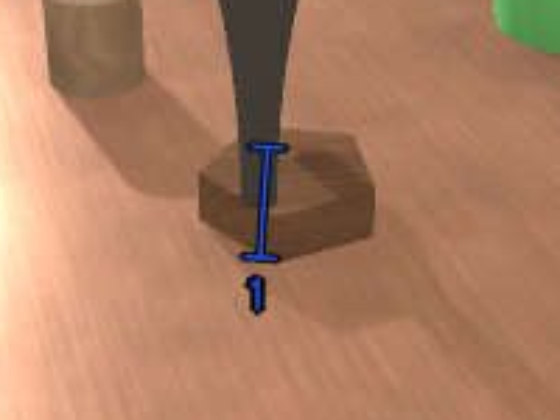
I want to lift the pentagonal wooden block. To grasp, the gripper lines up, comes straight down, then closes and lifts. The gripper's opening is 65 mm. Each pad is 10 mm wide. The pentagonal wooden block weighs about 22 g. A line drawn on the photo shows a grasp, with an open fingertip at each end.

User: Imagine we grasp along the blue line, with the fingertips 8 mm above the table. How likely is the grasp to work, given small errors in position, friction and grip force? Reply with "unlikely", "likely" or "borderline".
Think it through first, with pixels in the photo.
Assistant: Open fingertips: [260, 257] and [267, 147]
Way in: clear.
The fingers overlap it by 10 mm from their tips.
Width at the pads: 51 mm
Once gripped, the pads press on it about 20° from head-on.
Weight: about 22 g
Center of mass: [290, 189], 8 mm horizontally from the middle of where it's gripped
The pads can hold that.
Answer: likely
